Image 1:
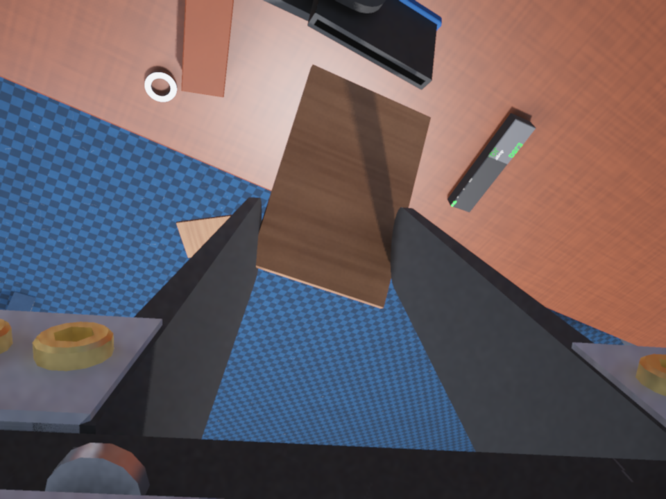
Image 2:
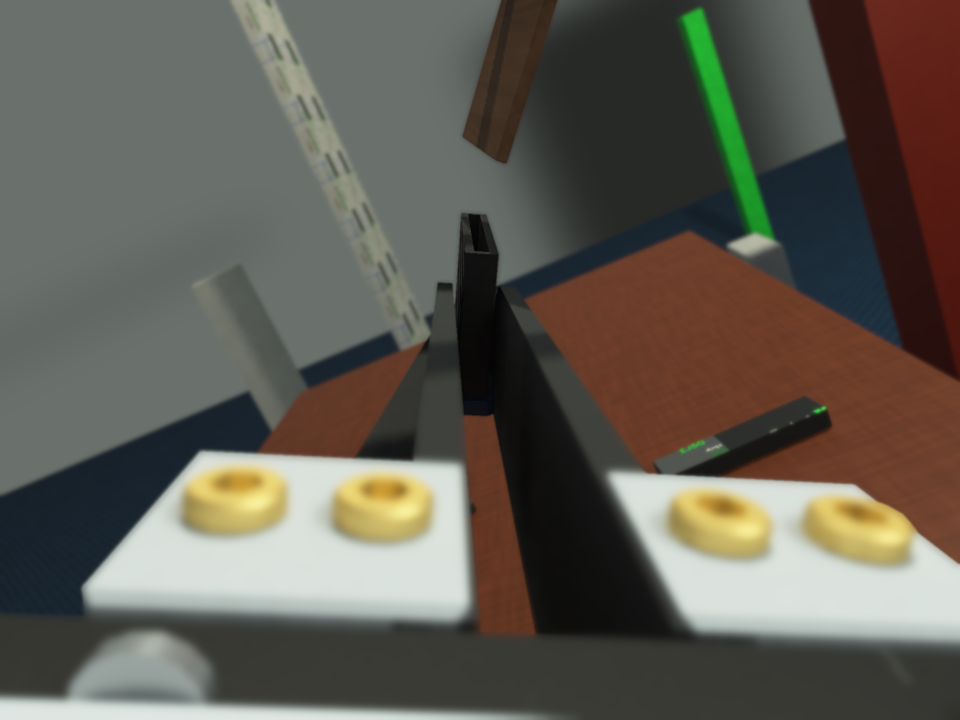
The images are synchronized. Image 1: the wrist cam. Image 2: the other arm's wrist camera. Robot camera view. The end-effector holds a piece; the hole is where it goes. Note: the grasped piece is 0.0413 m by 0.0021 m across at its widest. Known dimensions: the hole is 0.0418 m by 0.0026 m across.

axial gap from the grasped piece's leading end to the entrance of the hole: 15.4 mm

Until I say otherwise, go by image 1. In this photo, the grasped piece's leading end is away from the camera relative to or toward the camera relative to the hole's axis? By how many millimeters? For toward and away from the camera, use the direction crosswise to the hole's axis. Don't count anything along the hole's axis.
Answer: away, 0.7 mm

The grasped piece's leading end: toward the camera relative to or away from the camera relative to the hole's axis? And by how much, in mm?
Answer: away, 0.7 mm

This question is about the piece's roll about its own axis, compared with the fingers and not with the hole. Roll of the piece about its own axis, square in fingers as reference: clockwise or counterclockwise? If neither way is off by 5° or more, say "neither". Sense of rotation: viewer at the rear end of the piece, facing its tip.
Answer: clockwise
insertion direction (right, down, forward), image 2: [-0.07, 0.94, 0.34]
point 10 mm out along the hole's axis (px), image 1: [368, 77]

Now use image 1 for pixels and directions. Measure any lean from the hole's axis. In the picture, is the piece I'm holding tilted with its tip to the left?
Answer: No

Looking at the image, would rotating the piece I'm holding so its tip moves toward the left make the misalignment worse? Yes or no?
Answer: No
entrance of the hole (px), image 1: [371, 54]
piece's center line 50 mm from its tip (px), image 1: [330, 241]
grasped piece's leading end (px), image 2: [481, 149]
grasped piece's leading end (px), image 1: [372, 92]

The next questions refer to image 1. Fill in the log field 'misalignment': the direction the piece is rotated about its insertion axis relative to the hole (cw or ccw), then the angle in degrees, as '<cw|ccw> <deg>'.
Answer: ccw 7
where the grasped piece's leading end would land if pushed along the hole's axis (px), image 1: [378, 56]
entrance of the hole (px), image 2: [477, 230]
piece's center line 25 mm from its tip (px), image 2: [521, 12]

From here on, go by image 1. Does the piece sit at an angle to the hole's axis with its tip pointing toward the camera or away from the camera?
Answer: toward
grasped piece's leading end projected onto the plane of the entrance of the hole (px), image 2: [475, 228]
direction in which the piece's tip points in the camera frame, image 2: [-0.29, 0.90, 0.33]
